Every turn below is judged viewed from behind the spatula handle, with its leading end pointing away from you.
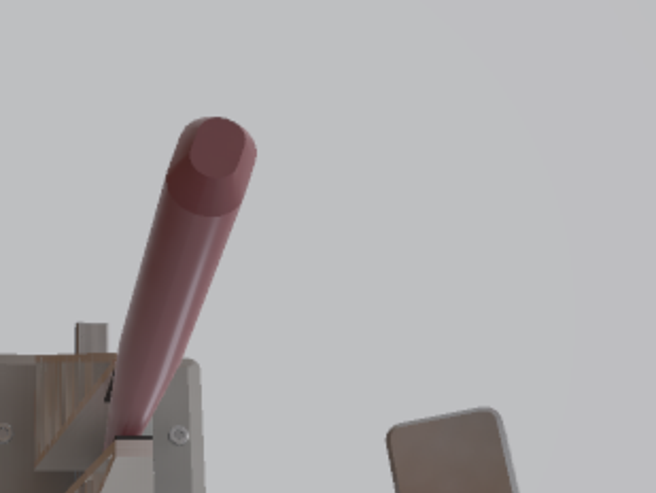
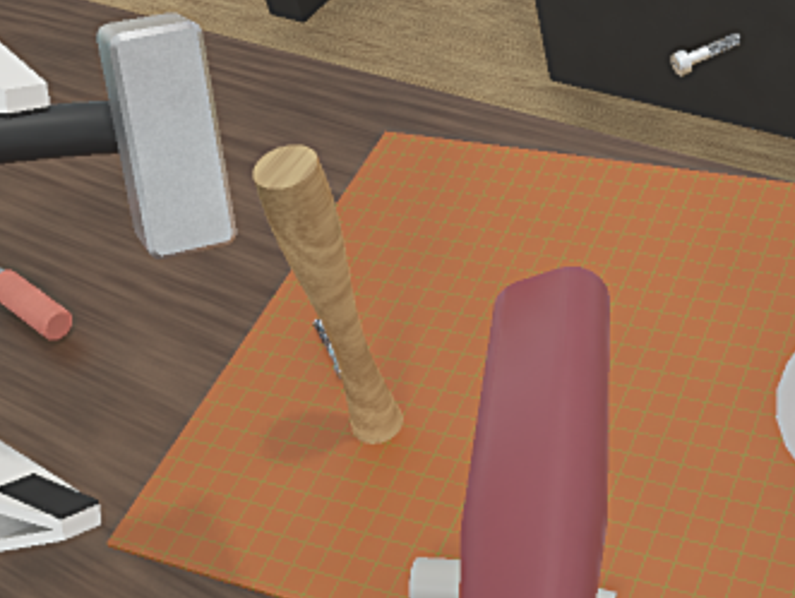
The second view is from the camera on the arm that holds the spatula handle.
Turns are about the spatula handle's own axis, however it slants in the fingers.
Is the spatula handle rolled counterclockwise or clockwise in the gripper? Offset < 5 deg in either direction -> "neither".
counterclockwise

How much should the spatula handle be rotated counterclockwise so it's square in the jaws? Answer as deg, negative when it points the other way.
-19.4
